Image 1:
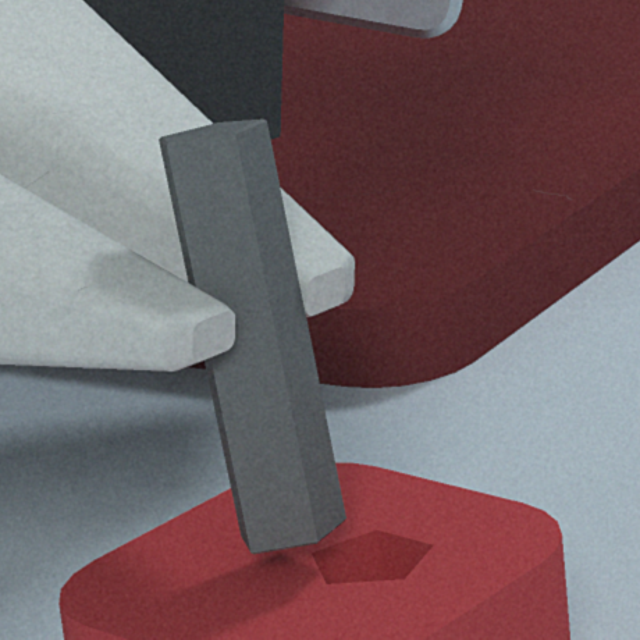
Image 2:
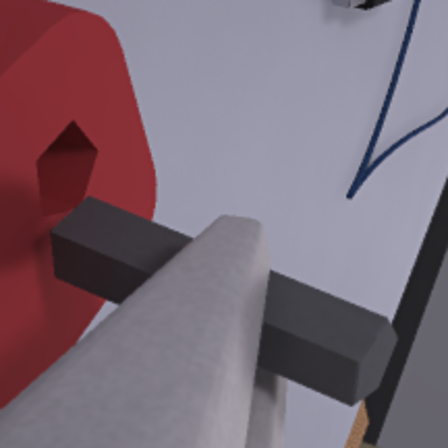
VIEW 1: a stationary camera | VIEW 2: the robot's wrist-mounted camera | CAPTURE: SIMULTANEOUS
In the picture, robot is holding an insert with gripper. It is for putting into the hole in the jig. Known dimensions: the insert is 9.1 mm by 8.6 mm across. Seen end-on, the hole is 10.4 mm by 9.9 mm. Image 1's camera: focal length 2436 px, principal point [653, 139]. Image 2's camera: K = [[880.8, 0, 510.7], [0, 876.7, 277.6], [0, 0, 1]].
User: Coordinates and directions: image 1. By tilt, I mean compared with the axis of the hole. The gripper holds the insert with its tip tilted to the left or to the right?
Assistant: The tip is tilted to the right.
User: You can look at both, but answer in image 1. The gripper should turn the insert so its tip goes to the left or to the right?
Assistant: So the tip goes to the left.
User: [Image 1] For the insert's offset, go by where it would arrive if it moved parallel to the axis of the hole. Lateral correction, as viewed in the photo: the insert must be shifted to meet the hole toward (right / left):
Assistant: Right
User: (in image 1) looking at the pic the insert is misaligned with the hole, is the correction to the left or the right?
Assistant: to the right
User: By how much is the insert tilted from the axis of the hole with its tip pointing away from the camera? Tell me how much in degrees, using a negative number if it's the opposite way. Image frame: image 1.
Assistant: -8
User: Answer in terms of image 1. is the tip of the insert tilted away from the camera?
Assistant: no
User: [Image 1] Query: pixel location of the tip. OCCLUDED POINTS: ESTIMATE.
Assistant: [291, 535]
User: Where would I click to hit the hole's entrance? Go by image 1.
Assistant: [370, 557]
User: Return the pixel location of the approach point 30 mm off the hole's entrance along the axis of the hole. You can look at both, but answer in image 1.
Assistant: [335, 219]
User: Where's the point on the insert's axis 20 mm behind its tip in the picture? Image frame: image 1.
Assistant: [244, 304]
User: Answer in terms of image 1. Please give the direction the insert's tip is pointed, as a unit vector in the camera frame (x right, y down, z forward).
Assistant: [0.17, 0.97, 0.15]
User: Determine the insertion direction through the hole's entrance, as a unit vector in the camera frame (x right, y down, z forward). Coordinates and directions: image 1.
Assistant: [0.06, 0.96, 0.28]
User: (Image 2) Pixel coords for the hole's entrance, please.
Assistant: [67, 171]
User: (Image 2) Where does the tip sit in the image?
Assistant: [79, 237]
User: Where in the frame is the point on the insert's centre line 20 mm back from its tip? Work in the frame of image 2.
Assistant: [244, 307]
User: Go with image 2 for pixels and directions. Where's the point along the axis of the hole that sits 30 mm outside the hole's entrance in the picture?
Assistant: [343, 247]
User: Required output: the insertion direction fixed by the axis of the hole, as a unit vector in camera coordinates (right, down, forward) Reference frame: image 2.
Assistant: [-0.96, -0.26, 0.06]
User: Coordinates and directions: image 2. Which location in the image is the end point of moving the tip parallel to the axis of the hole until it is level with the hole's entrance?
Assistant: [53, 230]
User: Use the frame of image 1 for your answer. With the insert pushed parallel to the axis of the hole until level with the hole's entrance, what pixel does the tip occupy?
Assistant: [295, 566]
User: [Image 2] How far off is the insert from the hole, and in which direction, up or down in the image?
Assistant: 6.3 mm down
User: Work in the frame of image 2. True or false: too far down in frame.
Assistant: True
